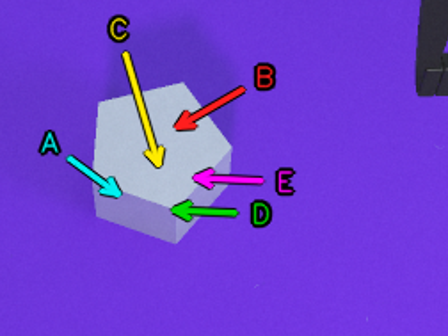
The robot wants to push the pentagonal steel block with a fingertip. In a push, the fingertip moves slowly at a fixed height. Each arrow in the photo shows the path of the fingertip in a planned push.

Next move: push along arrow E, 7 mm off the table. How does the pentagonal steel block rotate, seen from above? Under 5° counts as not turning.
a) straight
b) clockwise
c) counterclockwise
a
